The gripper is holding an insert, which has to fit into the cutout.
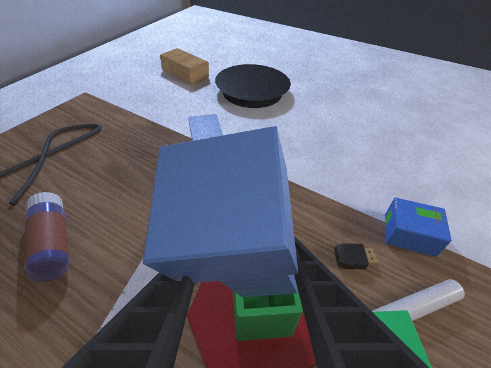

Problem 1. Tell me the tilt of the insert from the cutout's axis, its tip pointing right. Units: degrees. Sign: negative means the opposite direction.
13
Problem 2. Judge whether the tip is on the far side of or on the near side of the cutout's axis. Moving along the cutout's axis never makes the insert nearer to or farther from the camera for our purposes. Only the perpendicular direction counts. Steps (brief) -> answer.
Tip at (267, 267), cutout at (266, 282)
Gap along the axis ≈ 20.4 mm
Pushed straight in, it lands at (264, 283)
Its miss has a component of 1.7 px to the near side
Scale that way ≈ 1.45 px/mm
Offset = 1.7 / 1.45 = 1.2 mm
=> near side
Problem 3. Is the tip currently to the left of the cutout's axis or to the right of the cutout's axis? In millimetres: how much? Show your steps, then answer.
Tip at (267, 267), cutout at (266, 282)
Gap along the axis ≈ 20.4 mm
Pushed straight in, it lands at (264, 283)
Its miss has a component of 1.5 px left
Scale that way ≈ 1.57 px/mm
Offset = 1.5 / 1.57 = 1.0 mm
=> left, 1.0 mm
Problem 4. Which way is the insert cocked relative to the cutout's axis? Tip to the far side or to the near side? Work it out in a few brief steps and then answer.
Tip at (267, 267)
50 mm back along its center line: (248, 239)
If it were straight, that would be at (277, 215)
The difference has a component of 25.5 px to the near side
At about 1.73 px/mm, that's 25.5 / 1.73 = 14.7 mm
Its tail end leans asin(14.7 / 50) = 17° that way, so its tip points to the far side
=> far side
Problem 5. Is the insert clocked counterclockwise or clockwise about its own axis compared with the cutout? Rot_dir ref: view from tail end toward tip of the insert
clockwise
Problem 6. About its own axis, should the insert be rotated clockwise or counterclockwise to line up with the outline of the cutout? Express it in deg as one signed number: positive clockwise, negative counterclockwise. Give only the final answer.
-5
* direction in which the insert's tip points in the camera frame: [0.24, 0.49, 0.84]
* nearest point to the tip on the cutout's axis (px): (269, 266)
